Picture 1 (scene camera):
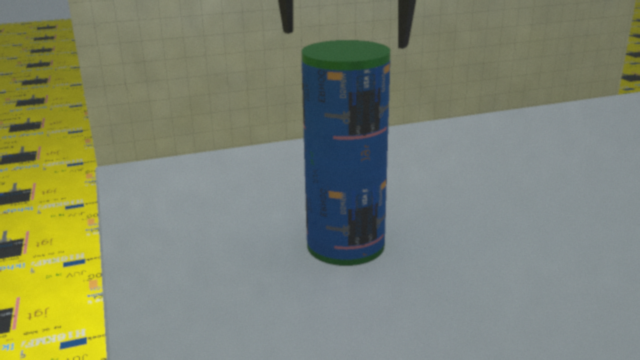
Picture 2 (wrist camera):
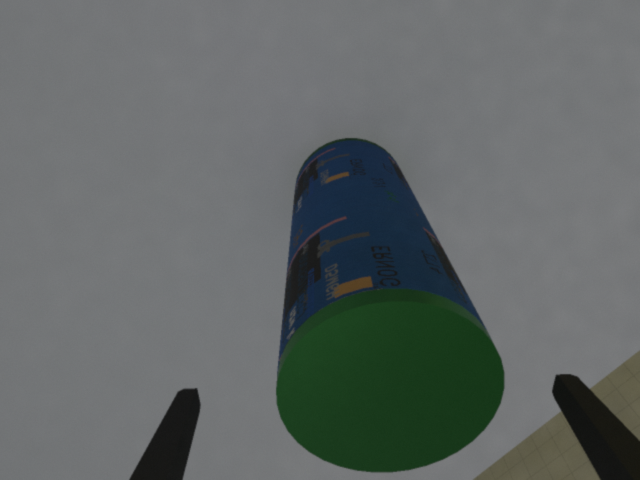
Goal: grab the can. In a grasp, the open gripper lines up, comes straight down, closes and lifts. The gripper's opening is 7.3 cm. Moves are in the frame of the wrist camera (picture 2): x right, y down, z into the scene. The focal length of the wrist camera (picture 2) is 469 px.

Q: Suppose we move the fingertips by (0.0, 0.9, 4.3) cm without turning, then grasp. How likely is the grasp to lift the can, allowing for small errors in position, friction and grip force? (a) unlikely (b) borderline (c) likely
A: b

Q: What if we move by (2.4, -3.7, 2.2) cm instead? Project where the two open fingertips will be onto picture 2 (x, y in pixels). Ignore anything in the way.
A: (315, 220) and (604, 209)

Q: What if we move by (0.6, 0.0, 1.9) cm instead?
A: (242, 370) and (538, 359)

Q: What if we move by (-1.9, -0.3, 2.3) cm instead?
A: (150, 354) and (435, 343)

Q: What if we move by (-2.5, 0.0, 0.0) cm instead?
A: (79, 396) and (434, 382)

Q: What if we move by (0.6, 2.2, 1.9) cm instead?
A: (245, 461) and (541, 449)

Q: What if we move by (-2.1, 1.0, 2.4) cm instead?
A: (141, 402) and (424, 391)
